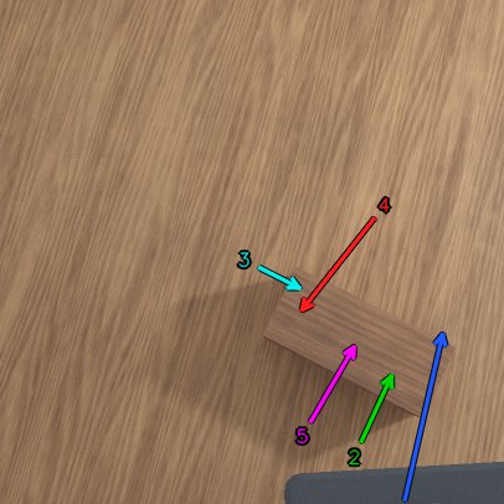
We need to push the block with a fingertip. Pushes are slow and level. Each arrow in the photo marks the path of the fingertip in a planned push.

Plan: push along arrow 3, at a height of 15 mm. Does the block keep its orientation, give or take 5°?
Yes
